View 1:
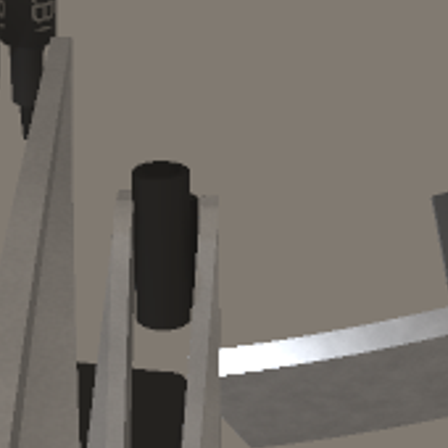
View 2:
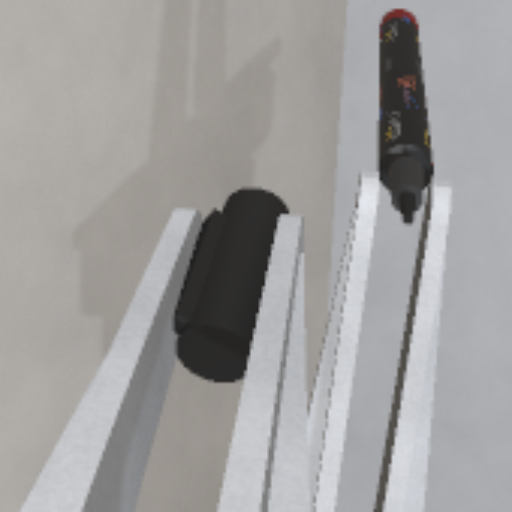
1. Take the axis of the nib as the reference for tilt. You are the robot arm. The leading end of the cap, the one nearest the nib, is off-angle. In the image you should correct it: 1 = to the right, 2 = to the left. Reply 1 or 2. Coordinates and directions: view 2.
2
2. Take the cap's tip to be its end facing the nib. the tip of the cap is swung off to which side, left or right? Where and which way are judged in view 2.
right
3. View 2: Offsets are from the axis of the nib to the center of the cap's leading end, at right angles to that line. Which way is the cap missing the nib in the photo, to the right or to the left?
It's missing it to the left.
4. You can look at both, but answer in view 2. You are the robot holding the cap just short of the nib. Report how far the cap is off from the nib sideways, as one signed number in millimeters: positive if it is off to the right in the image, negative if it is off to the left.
-27 mm
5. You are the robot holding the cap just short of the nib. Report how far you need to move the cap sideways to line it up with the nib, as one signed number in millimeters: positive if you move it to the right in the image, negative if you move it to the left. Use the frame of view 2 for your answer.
+27 mm
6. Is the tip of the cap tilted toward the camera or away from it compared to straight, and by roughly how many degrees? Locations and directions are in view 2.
Toward the camera, 11°
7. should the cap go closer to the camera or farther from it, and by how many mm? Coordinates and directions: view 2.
farther from the camera, 1 mm
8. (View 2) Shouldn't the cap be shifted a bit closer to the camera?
No
